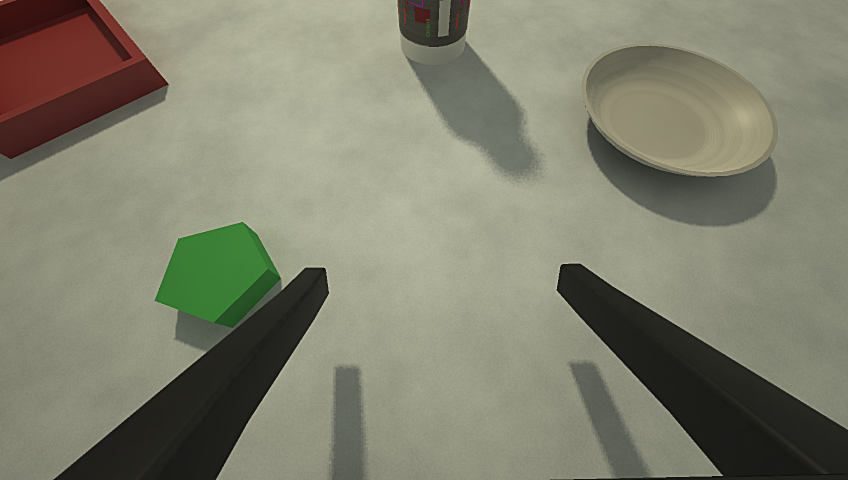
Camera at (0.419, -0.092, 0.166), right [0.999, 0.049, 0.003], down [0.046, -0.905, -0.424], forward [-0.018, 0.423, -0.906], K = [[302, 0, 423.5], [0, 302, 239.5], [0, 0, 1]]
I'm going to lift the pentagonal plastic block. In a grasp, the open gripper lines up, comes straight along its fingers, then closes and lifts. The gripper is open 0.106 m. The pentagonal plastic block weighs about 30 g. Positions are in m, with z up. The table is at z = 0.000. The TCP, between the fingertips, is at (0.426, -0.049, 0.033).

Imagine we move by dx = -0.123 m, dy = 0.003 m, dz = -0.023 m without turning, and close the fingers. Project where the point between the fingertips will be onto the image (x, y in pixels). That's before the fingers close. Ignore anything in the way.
(212, 276)

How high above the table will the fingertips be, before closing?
0.011 m

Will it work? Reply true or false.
true
